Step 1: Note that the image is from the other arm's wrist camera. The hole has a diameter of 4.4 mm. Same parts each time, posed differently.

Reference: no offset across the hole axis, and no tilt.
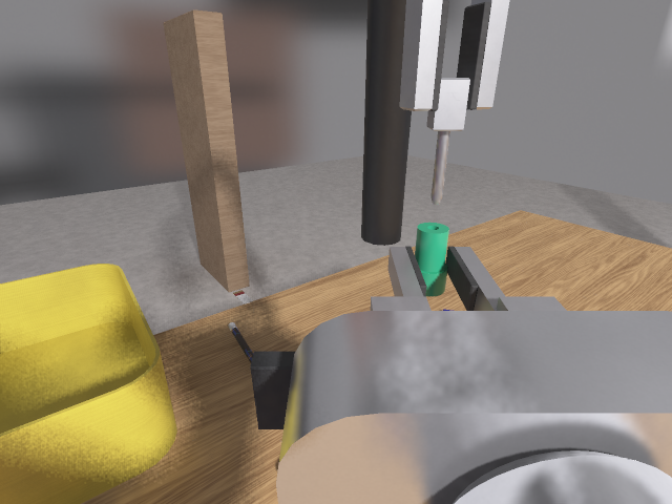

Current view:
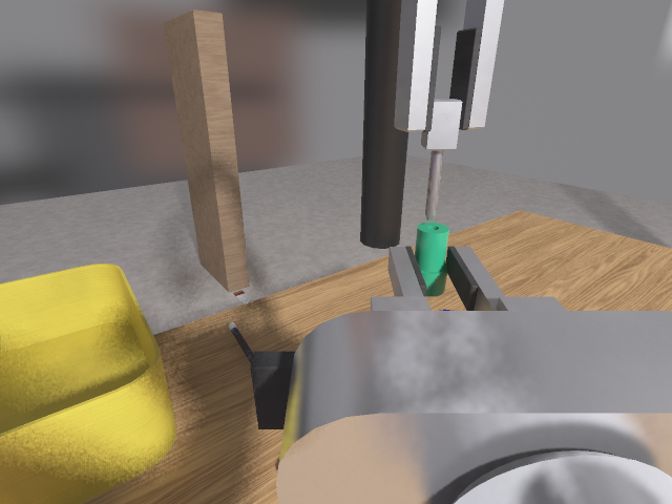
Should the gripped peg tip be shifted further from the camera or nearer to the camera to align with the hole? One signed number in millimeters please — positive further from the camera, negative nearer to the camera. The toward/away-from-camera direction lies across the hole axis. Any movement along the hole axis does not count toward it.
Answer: -1
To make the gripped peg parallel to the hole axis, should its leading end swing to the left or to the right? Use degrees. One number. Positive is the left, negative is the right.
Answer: 0
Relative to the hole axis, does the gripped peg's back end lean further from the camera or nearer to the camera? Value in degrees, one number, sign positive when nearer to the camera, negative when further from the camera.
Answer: 0
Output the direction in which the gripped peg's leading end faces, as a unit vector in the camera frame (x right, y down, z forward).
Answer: [0.00, 0.91, 0.42]

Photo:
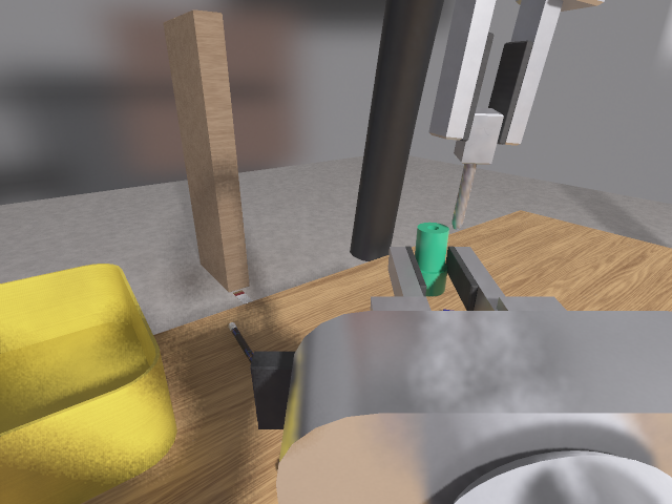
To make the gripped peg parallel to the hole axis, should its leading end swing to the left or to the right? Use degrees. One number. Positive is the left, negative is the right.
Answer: -4
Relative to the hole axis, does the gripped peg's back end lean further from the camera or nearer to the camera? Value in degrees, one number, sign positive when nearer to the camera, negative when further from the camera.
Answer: 6
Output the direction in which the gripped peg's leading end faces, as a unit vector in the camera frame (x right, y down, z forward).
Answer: [-0.04, 0.85, 0.52]

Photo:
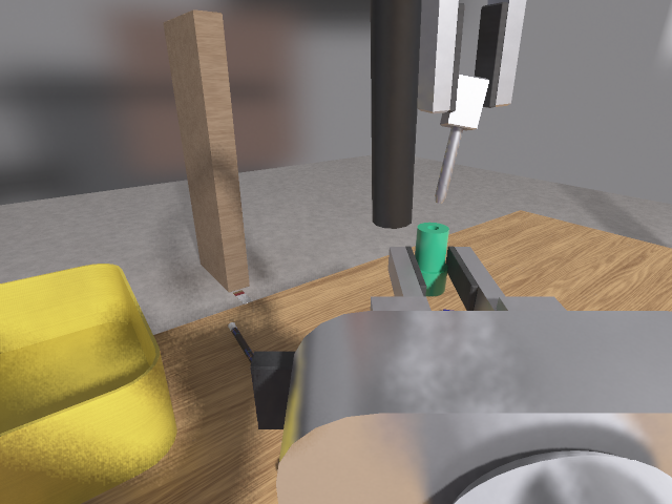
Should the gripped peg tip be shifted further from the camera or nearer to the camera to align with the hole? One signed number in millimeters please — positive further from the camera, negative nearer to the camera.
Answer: 2
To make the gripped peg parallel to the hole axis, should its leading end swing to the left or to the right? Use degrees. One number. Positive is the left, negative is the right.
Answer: -7
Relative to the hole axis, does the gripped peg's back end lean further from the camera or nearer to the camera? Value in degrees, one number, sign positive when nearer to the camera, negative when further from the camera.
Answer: -11
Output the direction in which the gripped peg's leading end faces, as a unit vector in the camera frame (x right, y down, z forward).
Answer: [-0.17, 0.95, 0.26]

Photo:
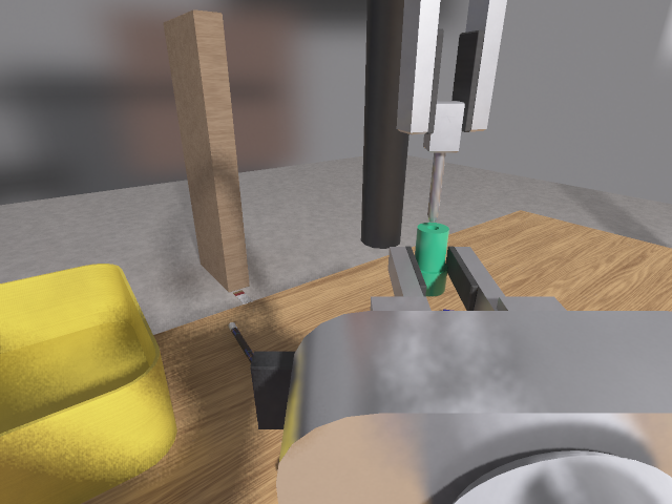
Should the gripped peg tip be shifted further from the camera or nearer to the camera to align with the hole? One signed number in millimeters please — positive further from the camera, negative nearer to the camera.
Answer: -1
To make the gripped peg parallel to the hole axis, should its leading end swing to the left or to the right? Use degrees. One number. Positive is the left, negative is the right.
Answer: 0
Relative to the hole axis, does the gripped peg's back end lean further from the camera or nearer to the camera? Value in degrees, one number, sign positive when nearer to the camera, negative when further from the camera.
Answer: 0
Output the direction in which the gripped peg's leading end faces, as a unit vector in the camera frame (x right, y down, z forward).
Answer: [0.00, 0.91, 0.42]
